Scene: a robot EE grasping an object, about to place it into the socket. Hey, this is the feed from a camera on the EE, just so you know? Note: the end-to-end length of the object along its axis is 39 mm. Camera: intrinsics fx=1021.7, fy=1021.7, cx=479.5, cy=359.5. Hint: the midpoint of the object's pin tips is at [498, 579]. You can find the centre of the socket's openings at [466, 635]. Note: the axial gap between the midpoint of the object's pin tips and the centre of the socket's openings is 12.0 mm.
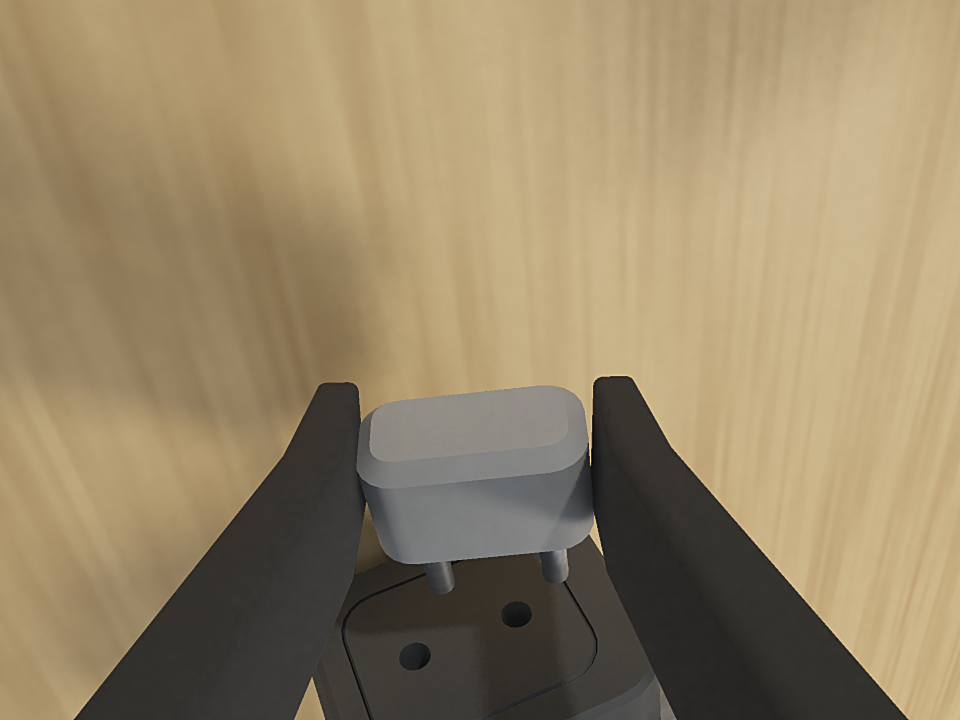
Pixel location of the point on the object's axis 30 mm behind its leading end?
[475, 463]
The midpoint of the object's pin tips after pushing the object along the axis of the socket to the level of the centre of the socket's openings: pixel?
[507, 622]
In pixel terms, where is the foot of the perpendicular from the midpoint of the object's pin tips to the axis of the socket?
[456, 592]
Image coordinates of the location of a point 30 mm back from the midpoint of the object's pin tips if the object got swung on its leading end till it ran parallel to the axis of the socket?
[474, 453]
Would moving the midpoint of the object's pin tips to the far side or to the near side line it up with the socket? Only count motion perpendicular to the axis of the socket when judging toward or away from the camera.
near side
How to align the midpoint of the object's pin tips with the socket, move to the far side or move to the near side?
near side
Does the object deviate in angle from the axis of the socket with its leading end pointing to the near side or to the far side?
far side
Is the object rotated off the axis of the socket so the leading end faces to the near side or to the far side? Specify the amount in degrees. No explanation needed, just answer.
far side, 4°
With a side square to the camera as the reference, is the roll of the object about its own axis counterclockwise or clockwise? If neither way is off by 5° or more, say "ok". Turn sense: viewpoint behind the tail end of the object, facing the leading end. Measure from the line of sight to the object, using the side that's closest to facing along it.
clockwise
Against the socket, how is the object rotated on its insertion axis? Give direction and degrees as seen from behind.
Clockwise 21°
